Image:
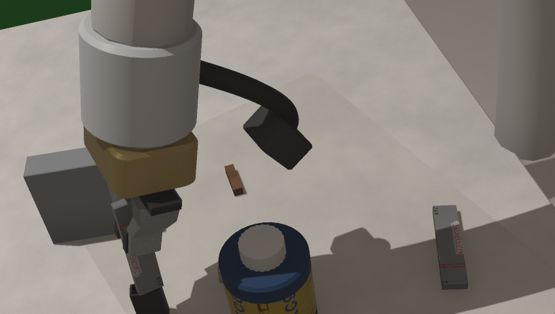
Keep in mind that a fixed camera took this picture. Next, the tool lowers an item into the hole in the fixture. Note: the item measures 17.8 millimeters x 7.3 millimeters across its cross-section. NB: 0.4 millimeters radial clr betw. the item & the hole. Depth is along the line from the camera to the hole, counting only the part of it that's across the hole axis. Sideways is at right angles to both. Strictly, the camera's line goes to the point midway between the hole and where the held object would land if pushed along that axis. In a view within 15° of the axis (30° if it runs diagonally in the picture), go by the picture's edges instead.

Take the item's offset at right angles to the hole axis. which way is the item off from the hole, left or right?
right

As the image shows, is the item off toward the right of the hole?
Yes

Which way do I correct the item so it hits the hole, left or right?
left

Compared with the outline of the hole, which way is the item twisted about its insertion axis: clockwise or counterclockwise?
It's twisted counterclockwise.

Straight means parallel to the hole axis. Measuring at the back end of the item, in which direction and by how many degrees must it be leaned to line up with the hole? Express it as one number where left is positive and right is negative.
+3°

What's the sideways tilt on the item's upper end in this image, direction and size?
Right, 3°

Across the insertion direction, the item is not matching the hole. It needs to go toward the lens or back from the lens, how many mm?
Back from the lens, 3.3 mm.

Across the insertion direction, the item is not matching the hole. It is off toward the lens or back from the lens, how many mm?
Toward the lens, 3.3 mm.

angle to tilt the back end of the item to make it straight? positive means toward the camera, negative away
+7°

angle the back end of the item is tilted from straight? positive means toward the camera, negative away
-7°
